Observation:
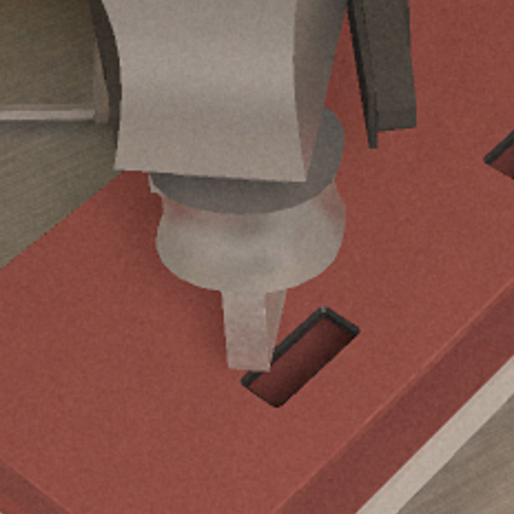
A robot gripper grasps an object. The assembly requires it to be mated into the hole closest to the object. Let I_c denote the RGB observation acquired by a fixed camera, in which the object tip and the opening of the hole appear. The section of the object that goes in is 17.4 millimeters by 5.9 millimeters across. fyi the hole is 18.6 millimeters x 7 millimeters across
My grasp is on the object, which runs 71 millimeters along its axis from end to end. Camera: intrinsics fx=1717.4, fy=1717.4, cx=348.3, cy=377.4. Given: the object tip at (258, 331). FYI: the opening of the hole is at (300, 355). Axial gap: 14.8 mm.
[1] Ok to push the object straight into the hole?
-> Not yet. Swing the object's tail end 10° toward the camera, pivoting on its tip. Turn it 34° clockwise, as seen from its tail end. Move the object 6 mm right and 6 mm away from the camera. Then push it straight in.
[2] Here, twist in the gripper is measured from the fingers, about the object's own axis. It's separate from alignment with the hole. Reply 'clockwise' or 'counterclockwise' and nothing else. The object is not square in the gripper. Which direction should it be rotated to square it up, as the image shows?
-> counterclockwise
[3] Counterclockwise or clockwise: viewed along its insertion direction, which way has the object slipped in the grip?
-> It has slipped clockwise in the grip.
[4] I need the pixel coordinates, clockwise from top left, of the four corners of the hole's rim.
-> (242, 381), (323, 308), (357, 330), (277, 405)
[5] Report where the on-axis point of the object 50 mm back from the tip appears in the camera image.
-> (239, 33)
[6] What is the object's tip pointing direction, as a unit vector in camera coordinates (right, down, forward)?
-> [0.01, 0.72, 0.69]
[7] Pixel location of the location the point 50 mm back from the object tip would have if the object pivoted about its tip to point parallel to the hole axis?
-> (230, 77)
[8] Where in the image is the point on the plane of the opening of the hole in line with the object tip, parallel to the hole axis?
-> (265, 391)
